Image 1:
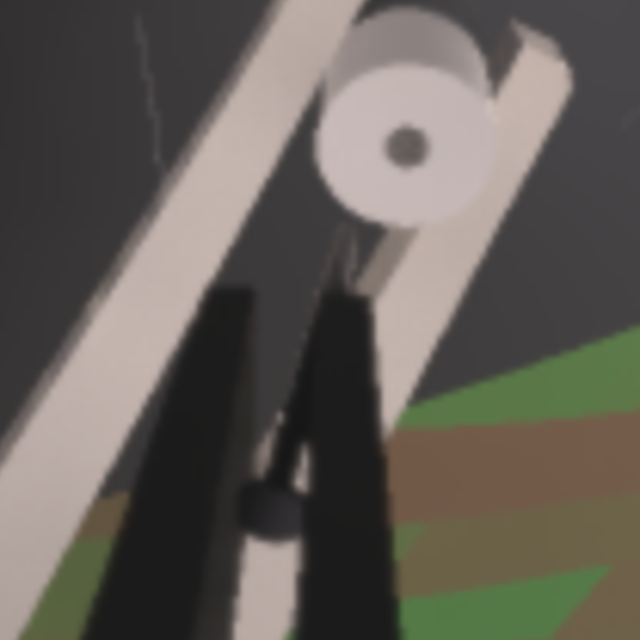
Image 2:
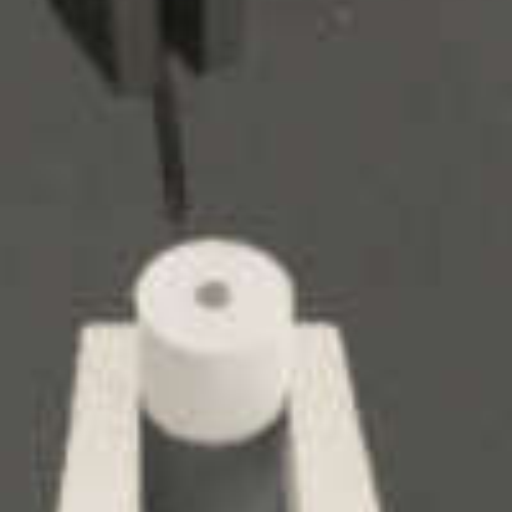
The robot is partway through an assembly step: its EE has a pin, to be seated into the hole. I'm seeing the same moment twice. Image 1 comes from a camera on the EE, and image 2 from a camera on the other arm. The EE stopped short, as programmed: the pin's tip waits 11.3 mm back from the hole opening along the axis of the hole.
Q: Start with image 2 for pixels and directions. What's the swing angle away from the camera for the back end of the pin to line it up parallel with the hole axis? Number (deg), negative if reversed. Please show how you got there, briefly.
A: Leading end at x=180, y=235
20 mm back along its center line: x=160, y=72
If it were straight, that would be at x=181, y=65
The difference has a component of 6.7 px towards the camera
At about 7.11 px/mm, that's 6.7 / 7.11 = 0.9 mm
Its back end leans asin(0.9 / 20) = 3° that way, so its leading end points away from the camera
Final answer: 3
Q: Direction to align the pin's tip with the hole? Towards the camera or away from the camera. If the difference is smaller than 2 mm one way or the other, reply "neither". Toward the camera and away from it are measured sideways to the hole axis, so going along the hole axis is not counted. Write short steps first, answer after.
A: Image 2: leading end at x=180, y=235, hole at x=214, y=295
Image 1: leading end at x=351, y=220, hole at x=406, y=147
Let g be the gap along the axis, d the offset away from image 2's camera, and s the offset to the right in image 2
s ≈ -3.4 mm
In image 2 it looks 5.5 mm out along the axis: 0.7 g + 0.72 d + 0.01 s = 5.5
In image 1 it looks 5.8 mm out along the axis: 0.44 g - 0.77 d + 0.47 s = 5.8
Solving: g = 11.2 mm, d = -3.2 mm
Final answer: away
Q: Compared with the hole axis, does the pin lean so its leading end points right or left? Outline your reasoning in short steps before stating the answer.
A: Leading end at x=180, y=235
20 mm back along its center line: x=160, y=72
If it were straight, that would be at x=181, y=65
The difference has a component of 21.5 px left
At about 11.75 px/mm, that's 21.5 / 11.75 = 1.8 mm
Its back end leans asin(1.8 / 20) = 5° that way, so its leading end points right
Final answer: right
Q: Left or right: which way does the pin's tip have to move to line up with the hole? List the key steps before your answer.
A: Leading end at x=180, y=235, hole at x=214, y=295
Gap along the axis ≈ 11.3 mm
Pushed straight in, it lands at x=180, y=318
Its miss has a component of 33.5 px left
Scale that way ≈ 10.0 px/mm
Offset = 33.5 / 10.0 = 3.4 mm
Final answer: right
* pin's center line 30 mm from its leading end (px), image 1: x=289, y=446
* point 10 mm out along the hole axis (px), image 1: x=407, y=201
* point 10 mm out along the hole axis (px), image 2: x=216, y=222
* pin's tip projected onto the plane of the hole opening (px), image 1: x=354, y=159
